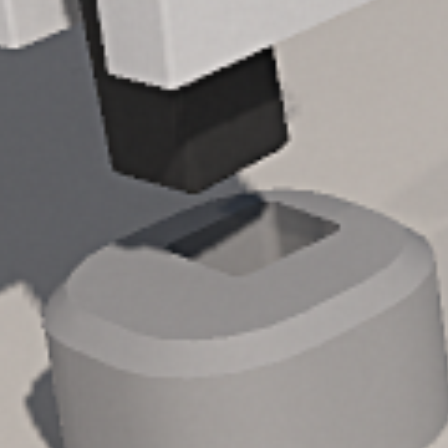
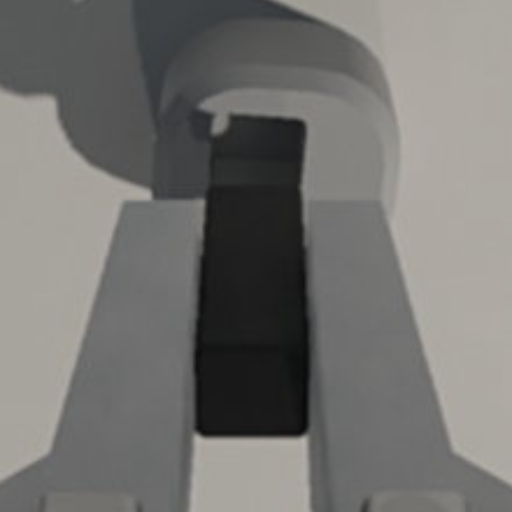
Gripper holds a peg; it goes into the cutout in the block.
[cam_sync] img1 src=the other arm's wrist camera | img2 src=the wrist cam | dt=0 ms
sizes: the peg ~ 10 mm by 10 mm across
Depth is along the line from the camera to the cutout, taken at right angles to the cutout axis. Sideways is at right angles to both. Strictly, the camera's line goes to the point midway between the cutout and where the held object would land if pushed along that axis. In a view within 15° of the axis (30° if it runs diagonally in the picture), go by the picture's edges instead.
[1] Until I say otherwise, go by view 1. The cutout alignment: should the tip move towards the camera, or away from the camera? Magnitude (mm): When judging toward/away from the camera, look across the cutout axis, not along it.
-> 1.8 mm away
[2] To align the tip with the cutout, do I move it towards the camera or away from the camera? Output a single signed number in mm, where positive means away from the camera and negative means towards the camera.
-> +1.8
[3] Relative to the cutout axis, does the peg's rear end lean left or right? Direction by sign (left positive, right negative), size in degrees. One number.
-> +2
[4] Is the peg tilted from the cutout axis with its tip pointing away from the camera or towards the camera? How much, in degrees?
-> 1° away
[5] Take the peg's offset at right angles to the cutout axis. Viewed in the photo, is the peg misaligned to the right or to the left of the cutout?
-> Left
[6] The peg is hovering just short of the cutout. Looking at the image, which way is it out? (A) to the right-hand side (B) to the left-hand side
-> B
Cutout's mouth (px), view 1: (253, 237)
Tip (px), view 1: (202, 159)
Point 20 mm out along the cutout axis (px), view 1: (220, 3)
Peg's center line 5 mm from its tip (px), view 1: (191, 101)
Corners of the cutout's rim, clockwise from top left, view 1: (159, 247), (266, 198), (347, 226), (239, 279)
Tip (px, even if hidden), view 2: (253, 224)
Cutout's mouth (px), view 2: (257, 157)
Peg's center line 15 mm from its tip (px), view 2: (252, 310)
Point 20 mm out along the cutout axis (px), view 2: (257, 255)
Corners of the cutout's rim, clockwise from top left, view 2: (213, 111), (308, 118), (300, 202), (206, 196)
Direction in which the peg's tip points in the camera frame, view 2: [-0.02, -0.37, 0.93]
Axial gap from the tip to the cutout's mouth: 8.1 mm
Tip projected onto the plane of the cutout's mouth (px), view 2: (254, 186)
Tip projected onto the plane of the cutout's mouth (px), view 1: (216, 254)
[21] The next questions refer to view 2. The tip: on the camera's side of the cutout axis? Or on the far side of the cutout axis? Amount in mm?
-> 3.4 mm to the far side
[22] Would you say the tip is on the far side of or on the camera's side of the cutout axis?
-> Far side
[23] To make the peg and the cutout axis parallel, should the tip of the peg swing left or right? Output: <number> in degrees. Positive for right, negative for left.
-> 0
